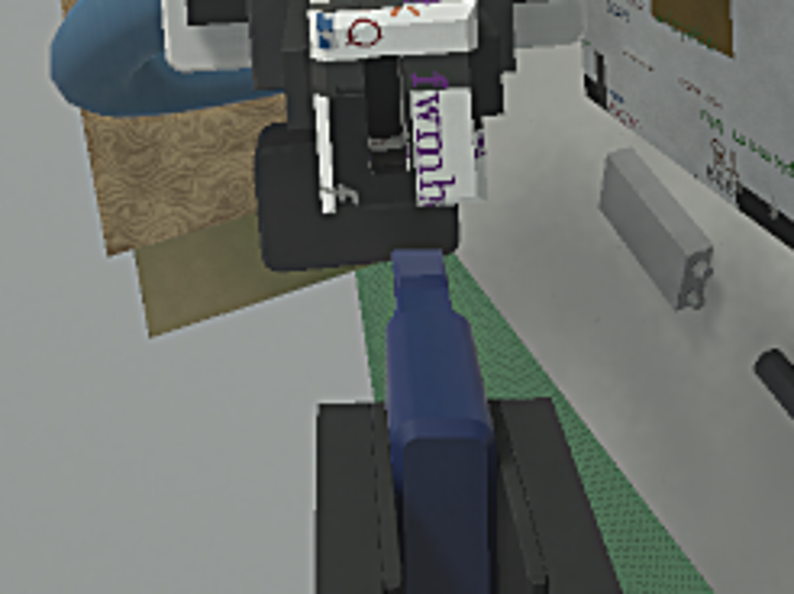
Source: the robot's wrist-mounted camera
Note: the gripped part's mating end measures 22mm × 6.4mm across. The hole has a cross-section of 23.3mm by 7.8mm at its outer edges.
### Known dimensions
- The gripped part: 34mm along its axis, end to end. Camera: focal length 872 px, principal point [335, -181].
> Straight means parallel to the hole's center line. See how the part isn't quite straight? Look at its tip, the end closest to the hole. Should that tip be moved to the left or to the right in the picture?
Left
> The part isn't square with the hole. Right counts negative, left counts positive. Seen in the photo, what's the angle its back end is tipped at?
2°
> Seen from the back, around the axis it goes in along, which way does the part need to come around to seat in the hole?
Counterclockwise
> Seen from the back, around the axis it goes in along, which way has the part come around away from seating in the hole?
Clockwise
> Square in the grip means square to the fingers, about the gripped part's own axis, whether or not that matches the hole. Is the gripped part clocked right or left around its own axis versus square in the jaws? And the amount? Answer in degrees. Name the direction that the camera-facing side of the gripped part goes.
0 deg
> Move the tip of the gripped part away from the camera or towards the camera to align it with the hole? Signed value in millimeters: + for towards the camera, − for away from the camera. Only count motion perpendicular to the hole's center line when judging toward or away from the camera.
6
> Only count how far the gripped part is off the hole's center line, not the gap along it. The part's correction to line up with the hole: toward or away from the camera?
Toward
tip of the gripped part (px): [418, 324]
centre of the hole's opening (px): [387, 115]
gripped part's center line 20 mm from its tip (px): [432, 443]
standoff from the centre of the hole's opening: 55 mm
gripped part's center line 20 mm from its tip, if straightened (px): [438, 443]
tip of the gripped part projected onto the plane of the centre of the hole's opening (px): [388, 144]
